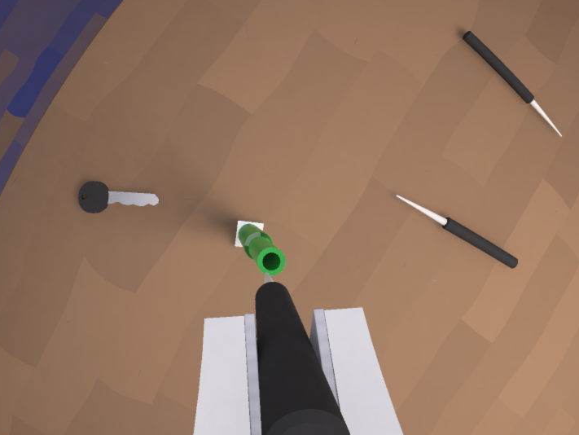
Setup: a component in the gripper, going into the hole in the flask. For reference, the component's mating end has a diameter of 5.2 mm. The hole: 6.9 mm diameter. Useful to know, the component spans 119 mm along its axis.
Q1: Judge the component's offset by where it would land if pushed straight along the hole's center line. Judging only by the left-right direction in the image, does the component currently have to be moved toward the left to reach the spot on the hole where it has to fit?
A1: No
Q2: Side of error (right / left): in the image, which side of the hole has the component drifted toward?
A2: Left
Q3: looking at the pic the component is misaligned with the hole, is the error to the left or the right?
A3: to the left
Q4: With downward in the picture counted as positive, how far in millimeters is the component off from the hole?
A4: +3.3 mm
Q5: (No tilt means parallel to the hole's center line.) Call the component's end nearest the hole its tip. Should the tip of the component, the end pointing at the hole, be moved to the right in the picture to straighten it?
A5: No
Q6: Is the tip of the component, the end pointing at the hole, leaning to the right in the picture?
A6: Yes
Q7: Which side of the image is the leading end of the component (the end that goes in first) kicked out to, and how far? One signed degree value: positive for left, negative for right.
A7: -4.4°
